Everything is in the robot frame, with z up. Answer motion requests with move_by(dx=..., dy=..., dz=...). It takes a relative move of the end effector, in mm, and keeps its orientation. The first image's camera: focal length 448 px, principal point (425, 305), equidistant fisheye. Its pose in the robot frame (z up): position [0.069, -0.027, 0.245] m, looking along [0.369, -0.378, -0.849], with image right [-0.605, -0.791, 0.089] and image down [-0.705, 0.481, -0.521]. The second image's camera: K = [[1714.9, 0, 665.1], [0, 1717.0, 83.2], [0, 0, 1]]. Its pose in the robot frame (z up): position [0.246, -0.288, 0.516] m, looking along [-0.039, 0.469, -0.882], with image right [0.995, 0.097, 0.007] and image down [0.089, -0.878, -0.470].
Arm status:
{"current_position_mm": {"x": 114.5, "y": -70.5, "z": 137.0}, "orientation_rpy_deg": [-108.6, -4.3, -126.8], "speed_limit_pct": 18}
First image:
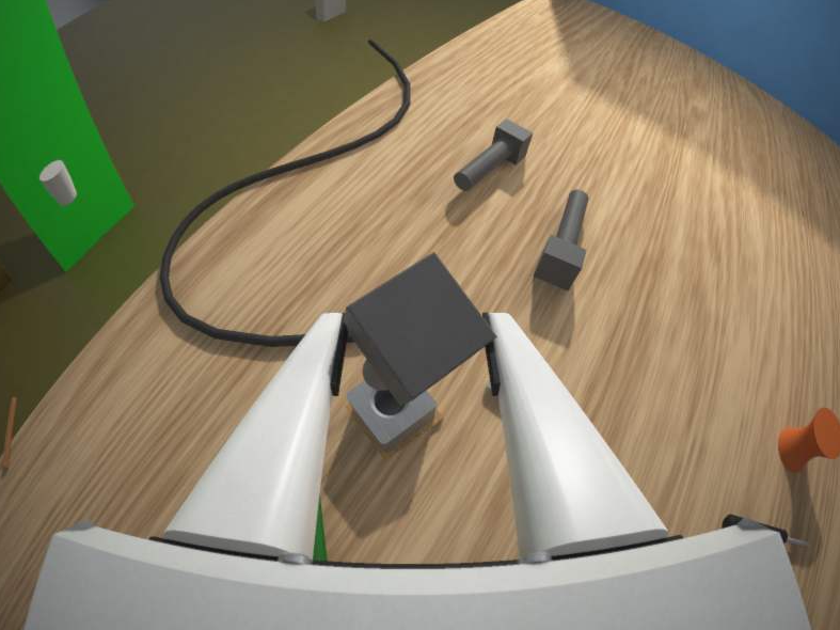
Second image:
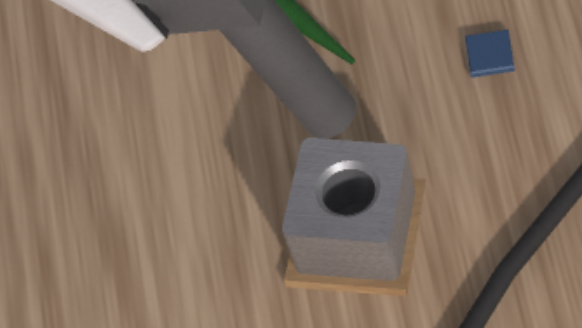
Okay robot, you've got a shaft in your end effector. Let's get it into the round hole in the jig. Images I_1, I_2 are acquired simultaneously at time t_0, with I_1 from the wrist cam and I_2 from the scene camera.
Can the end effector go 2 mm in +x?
move_by(dx=2.0, dy=0.0, dz=0.0)
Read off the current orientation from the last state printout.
[-108.6, -4.3, -126.8]
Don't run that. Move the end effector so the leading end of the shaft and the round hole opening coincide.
move_by(dx=-0.6, dy=-4.9, dz=-41.9)
